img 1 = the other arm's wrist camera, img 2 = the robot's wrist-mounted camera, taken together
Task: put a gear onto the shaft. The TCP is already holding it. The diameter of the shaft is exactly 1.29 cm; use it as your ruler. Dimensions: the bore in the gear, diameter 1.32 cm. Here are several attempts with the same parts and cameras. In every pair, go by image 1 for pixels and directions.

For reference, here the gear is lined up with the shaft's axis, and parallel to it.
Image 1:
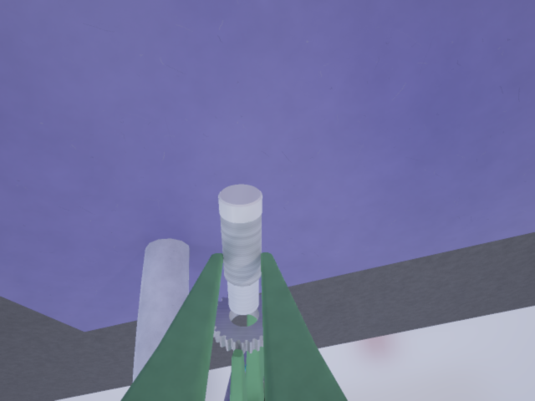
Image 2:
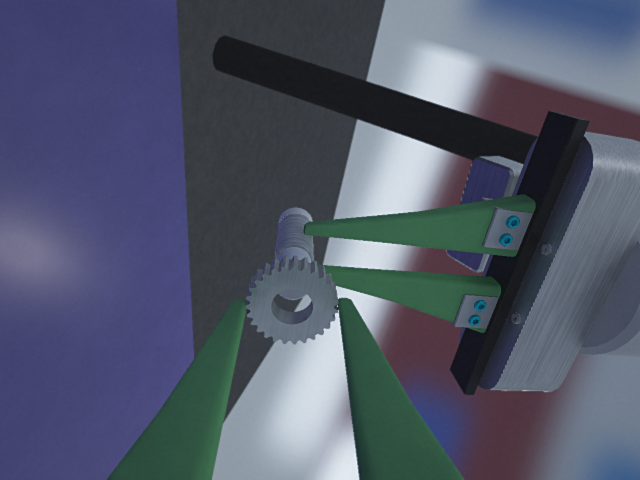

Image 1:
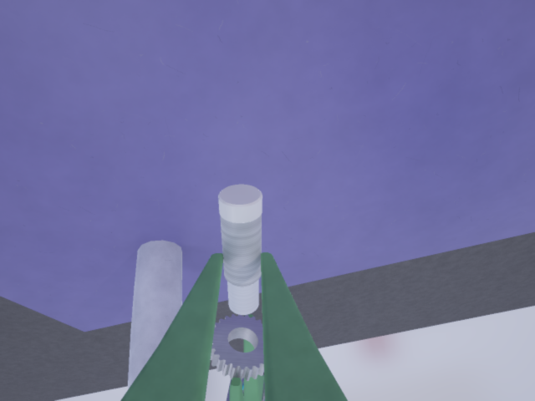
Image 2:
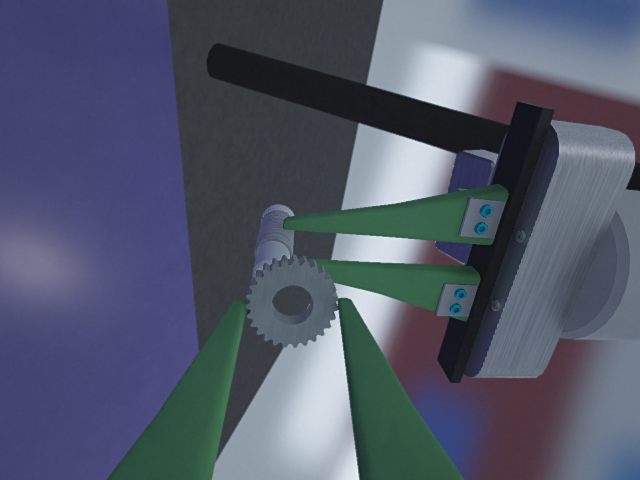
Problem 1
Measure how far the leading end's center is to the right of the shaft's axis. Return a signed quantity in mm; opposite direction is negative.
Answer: -0.8
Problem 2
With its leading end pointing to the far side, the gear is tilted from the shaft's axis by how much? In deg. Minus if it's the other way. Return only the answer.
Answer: +2
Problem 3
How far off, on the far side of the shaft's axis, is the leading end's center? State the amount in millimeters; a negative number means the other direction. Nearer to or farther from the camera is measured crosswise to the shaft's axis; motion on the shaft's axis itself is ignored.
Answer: -7.9
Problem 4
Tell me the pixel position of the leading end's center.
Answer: [243, 339]
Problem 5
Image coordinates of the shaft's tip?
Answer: [243, 304]
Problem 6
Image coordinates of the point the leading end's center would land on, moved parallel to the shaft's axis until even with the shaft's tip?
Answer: [242, 319]

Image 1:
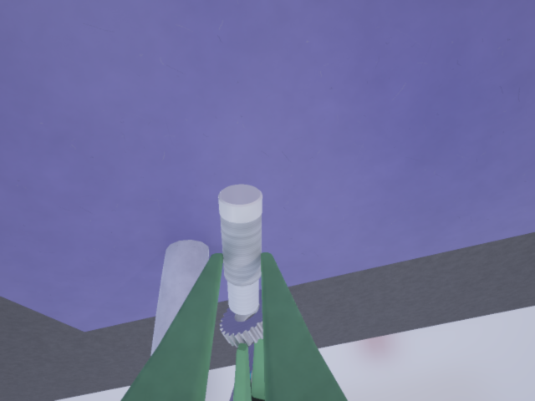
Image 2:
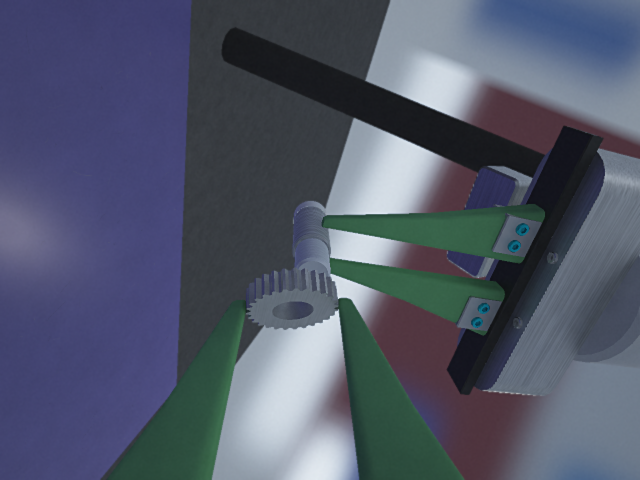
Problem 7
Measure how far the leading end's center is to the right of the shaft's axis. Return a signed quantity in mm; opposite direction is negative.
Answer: +1.3
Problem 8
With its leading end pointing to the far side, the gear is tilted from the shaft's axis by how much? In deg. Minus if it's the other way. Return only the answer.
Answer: +13
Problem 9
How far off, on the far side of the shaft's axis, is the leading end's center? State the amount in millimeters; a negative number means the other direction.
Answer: +7.0
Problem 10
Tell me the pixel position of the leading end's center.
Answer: [246, 311]
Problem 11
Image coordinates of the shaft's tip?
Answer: [243, 304]
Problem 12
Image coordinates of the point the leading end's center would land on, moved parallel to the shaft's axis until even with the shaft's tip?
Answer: [246, 292]

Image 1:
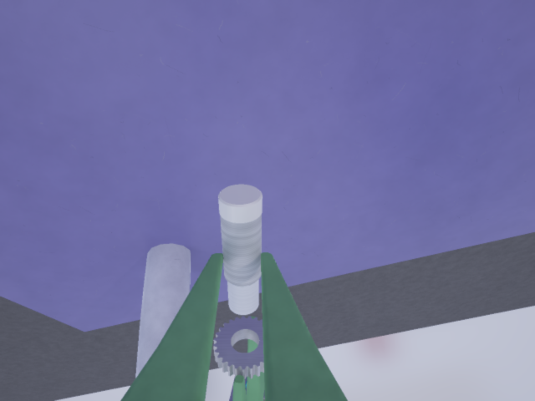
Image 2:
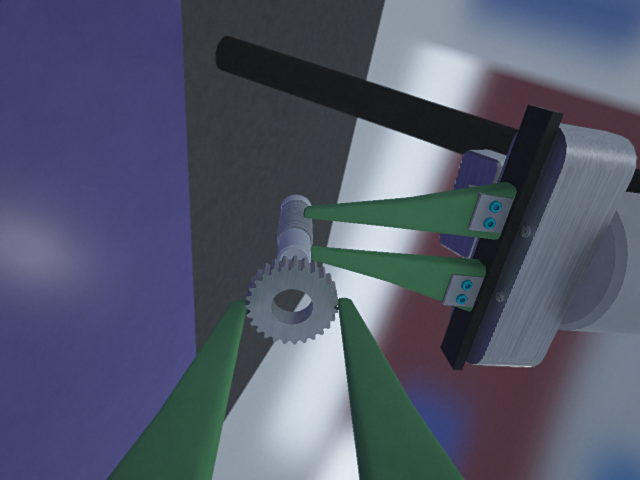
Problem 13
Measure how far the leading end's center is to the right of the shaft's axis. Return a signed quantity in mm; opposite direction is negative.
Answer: +0.1
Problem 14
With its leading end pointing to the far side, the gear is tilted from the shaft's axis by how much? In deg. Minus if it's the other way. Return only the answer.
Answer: 0
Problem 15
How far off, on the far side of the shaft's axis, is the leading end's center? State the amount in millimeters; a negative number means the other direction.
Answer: 0.0
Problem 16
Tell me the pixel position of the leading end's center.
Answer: [245, 340]
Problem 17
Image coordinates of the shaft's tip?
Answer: [243, 304]
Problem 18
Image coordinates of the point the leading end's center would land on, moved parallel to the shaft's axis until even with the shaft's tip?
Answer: [244, 304]
